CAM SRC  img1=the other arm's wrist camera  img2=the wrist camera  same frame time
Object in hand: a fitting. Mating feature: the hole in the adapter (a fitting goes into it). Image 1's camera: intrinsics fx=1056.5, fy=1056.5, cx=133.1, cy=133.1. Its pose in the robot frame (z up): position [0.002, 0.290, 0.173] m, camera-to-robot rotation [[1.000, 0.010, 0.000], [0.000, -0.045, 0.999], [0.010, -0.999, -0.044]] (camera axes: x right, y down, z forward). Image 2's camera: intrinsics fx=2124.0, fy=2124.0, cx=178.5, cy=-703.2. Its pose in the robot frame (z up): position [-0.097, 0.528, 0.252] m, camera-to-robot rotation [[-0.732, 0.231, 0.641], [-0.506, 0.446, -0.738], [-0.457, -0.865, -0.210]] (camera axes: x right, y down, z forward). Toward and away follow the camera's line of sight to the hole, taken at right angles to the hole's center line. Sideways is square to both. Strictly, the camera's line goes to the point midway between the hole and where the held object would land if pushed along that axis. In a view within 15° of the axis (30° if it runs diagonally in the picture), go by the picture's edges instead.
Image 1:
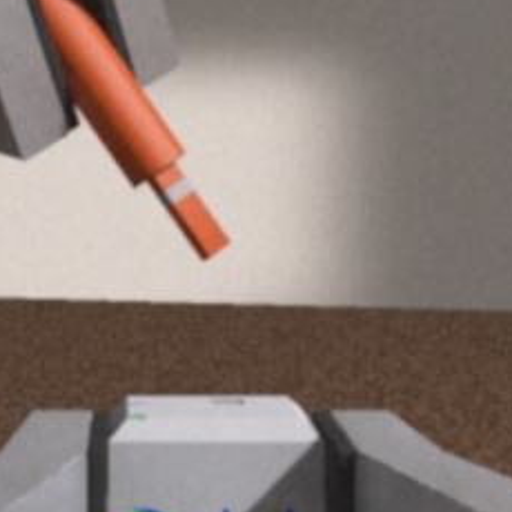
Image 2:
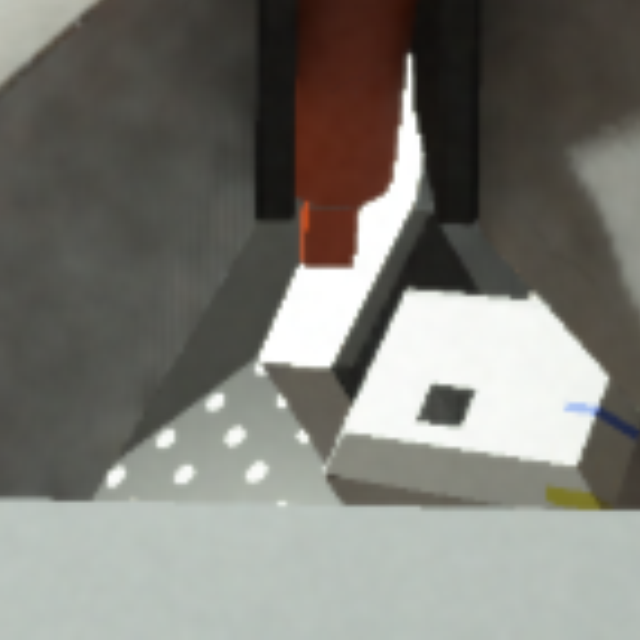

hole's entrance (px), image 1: (227,401)
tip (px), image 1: (217,252)
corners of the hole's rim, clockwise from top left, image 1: (209,398), (242,398), (245,404), (211,404)
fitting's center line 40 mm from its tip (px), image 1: (53,18)
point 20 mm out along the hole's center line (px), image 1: (226,253)
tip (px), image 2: (328,250)
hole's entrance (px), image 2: (446,405)
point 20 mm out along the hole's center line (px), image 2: (327,227)
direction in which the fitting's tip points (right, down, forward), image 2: [0.00, 0.78, 0.62]
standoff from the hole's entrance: 2.0 cm
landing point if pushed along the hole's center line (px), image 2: (448,430)
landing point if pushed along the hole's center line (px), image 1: (217,398)
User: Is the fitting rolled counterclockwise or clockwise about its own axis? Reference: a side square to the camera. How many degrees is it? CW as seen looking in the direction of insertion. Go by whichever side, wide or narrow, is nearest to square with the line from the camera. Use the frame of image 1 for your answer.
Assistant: Unclear from this view: probably between 4.0 degrees counterclockwise and 40.0 degrees counterclockwise. A closer look or another angle would help.
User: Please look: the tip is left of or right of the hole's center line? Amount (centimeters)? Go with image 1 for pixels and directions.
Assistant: left, 0.1 cm
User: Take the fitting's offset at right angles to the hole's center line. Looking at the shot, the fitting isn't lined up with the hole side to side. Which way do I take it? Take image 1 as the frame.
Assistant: Right
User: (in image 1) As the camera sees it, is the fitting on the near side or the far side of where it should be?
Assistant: the far side
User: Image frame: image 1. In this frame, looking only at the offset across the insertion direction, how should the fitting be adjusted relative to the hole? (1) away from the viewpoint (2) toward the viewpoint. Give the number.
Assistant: 2
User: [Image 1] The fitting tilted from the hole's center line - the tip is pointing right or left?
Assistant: right
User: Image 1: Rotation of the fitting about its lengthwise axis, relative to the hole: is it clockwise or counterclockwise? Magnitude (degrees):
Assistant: counterclockwise, 26.2 degrees
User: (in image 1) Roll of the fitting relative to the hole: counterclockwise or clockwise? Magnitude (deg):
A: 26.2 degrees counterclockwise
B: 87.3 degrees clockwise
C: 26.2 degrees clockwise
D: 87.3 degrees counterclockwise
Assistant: A
